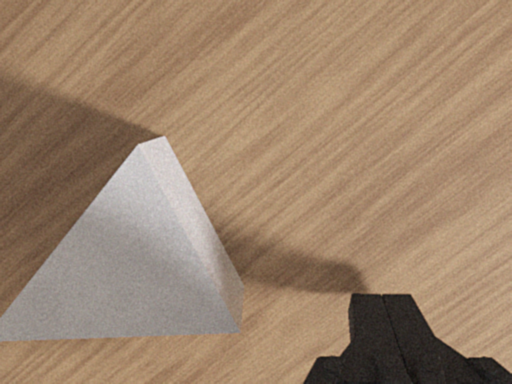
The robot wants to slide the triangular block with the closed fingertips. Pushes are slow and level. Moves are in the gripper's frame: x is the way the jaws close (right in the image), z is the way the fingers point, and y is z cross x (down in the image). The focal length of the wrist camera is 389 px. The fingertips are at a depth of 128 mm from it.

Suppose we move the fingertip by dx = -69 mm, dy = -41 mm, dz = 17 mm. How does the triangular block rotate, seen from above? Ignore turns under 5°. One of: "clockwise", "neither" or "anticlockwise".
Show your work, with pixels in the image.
The push goes from (378, 303) to (163, 168).
In the image, it goes mostly left.
The center of mass is at (135, 257). Projected to the push's height, it's at (141, 249).
The push's line passes above the center of mass.
Pushing left, above the center of mass, turns it counterclockwise.
Answer: anticlockwise

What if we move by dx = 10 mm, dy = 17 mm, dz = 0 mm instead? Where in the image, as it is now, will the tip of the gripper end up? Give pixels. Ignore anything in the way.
(399, 334)
